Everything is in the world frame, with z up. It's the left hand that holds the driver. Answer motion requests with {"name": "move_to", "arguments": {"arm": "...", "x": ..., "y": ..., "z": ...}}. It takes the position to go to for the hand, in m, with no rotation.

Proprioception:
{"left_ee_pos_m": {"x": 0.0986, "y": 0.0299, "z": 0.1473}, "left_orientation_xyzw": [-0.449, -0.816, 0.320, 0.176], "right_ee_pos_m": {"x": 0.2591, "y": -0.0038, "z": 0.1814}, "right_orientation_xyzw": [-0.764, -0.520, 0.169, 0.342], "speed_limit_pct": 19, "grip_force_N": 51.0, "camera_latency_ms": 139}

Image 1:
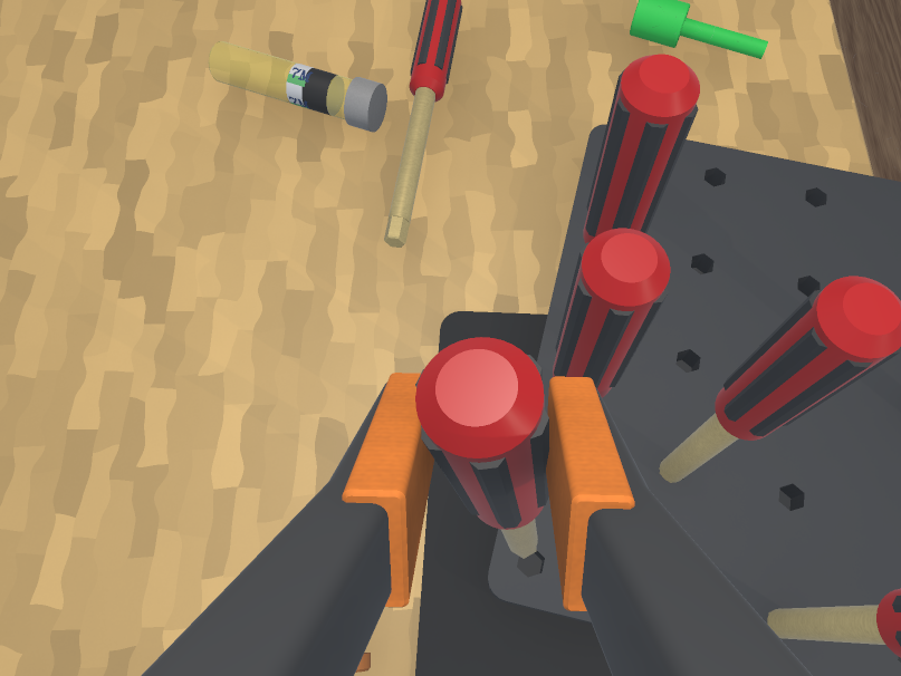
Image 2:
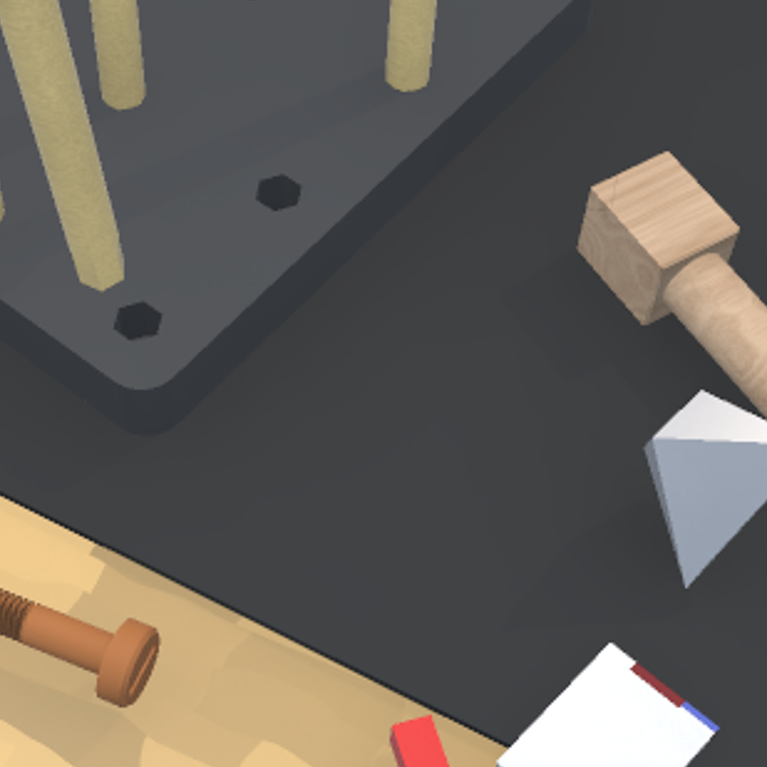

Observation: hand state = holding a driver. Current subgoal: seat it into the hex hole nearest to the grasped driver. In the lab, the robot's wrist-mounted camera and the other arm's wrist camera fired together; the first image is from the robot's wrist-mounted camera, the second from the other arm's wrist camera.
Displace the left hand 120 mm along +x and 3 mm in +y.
{"name": "move_to", "arguments": {"arm": "left", "x": 0.2186, "y": 0.0329, "z": 0.1473}}
